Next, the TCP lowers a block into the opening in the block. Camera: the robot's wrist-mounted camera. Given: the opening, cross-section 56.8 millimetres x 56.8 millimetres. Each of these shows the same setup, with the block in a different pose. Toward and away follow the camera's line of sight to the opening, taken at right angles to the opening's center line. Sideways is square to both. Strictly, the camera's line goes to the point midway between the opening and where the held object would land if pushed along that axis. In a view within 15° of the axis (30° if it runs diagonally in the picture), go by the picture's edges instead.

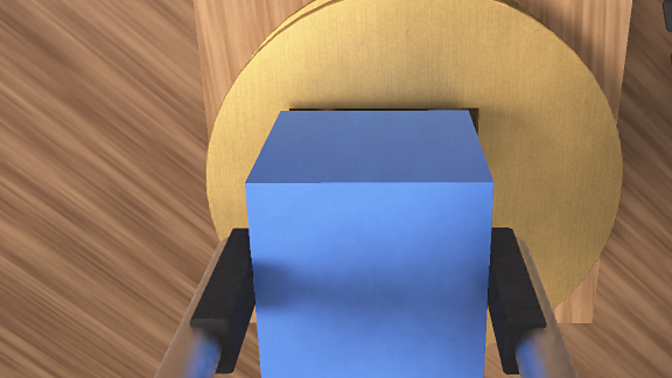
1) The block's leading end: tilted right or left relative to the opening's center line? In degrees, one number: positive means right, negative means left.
0
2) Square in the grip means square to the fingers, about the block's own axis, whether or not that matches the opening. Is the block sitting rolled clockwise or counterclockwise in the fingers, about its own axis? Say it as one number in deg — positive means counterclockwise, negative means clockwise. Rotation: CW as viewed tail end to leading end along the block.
0
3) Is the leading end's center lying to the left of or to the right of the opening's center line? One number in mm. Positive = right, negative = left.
-2.8
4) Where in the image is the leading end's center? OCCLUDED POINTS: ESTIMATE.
(375, 194)
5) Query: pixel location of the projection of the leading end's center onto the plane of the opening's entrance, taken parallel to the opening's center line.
(375, 185)
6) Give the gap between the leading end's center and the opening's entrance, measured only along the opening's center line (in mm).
5.7

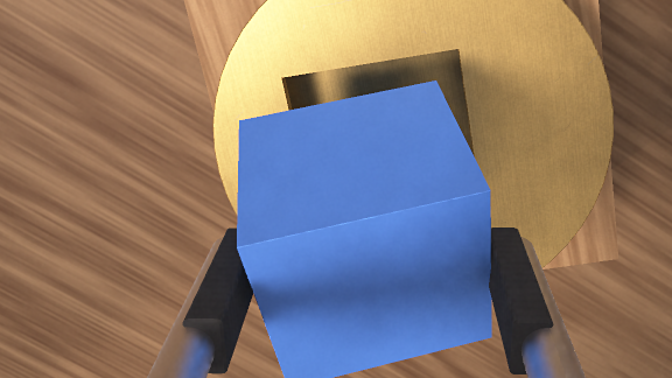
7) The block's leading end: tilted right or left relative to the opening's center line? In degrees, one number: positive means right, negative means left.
-14
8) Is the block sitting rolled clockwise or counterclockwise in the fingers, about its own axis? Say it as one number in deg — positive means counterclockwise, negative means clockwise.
6
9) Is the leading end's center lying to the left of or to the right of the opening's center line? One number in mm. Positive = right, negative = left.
-9.1
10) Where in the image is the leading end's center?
(352, 173)
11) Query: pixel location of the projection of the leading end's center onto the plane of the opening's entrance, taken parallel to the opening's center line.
(356, 148)
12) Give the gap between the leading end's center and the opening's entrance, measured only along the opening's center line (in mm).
18.6

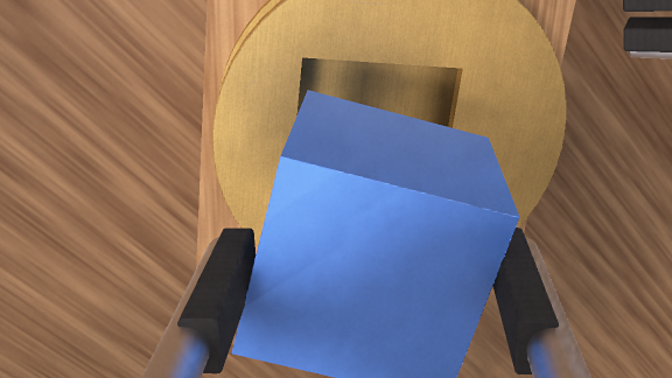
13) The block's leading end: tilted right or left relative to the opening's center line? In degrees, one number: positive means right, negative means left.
10
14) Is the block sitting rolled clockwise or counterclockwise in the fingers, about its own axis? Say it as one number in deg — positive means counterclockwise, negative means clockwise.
-16
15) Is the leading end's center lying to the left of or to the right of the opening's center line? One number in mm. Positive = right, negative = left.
-6.6
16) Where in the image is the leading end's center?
(374, 194)
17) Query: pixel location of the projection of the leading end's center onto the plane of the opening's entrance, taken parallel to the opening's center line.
(357, 145)
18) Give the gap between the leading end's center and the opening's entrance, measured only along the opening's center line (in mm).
34.3

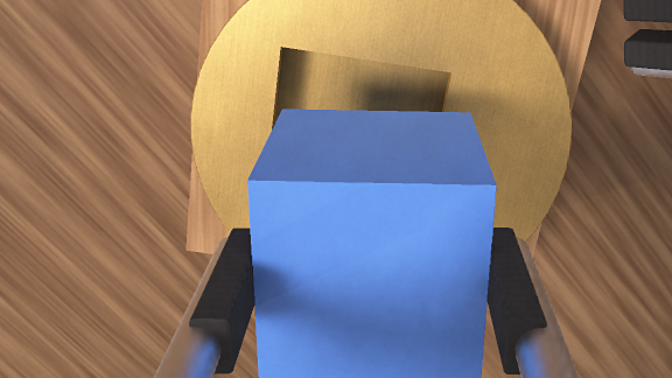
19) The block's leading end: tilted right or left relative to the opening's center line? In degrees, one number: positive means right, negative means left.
0
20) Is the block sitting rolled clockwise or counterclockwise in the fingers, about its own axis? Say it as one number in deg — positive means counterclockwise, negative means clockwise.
-1
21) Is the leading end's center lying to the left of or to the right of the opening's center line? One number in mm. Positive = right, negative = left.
8.3
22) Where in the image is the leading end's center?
(375, 194)
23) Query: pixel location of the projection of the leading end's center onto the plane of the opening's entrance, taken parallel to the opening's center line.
(377, 157)
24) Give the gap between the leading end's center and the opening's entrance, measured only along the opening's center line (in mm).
25.9

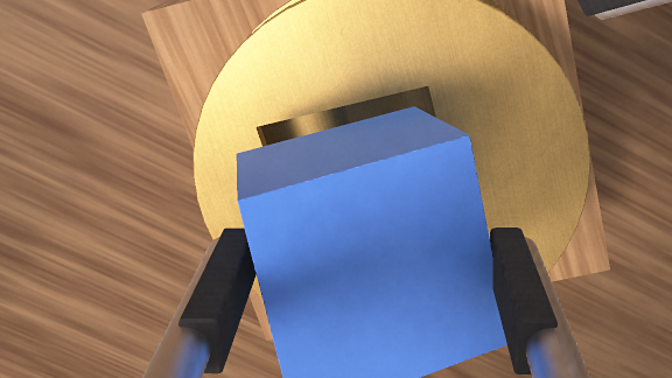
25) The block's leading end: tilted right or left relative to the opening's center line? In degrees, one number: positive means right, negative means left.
-14
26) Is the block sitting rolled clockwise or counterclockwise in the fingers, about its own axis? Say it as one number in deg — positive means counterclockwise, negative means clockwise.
12
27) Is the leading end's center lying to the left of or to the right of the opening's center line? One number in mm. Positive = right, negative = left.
-4.0
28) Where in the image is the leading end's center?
(347, 214)
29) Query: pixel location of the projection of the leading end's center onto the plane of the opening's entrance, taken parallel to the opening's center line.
(351, 187)
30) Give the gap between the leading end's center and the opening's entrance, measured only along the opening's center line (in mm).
16.9

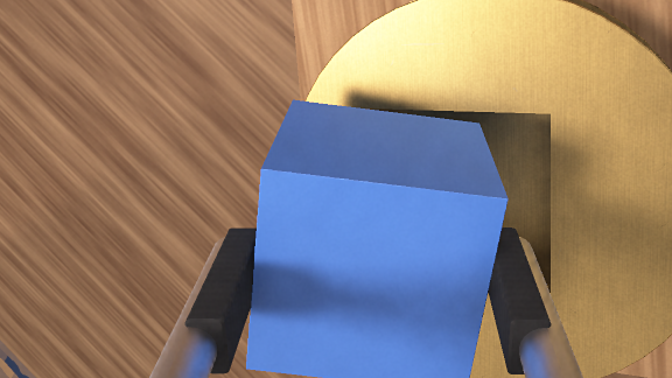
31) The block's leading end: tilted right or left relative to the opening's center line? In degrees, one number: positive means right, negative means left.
-17
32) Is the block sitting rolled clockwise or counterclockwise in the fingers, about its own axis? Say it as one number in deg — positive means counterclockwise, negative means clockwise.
-8
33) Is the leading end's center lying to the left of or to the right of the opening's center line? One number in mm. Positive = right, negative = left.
-21.7
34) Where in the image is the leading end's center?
(374, 194)
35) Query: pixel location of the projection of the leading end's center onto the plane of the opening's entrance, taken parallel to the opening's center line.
(385, 180)
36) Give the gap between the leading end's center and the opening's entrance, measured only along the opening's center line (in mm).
11.0

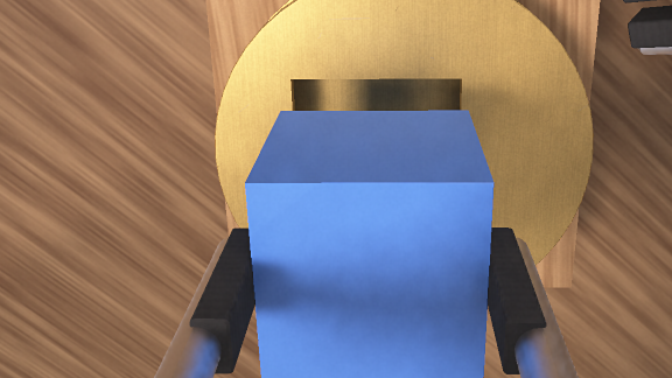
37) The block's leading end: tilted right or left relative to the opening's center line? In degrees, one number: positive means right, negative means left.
0
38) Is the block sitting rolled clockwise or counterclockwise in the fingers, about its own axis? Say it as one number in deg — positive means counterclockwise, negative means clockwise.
0
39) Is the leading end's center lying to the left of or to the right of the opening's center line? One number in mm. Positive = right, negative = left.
0.0
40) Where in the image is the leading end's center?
(375, 194)
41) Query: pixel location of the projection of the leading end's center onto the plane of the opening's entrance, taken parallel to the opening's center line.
(377, 157)
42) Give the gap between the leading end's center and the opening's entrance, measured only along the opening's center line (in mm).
25.8

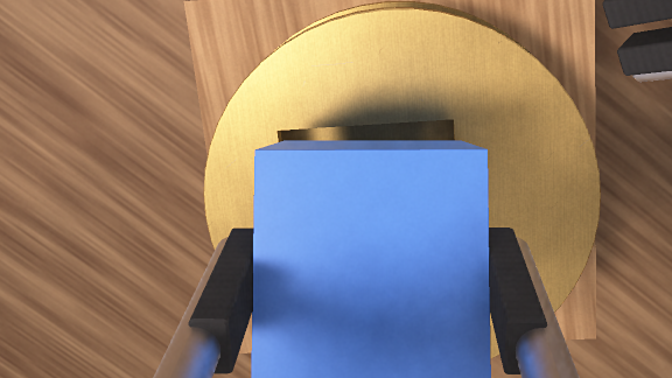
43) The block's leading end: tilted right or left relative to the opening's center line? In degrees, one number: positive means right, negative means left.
-1
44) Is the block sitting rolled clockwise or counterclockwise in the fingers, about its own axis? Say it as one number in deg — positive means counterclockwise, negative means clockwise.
0
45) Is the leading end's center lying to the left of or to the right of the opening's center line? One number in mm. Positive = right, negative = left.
1.0
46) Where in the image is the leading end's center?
(372, 230)
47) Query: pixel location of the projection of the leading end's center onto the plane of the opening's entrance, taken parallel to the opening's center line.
(375, 208)
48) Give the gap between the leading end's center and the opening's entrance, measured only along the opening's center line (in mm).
15.1
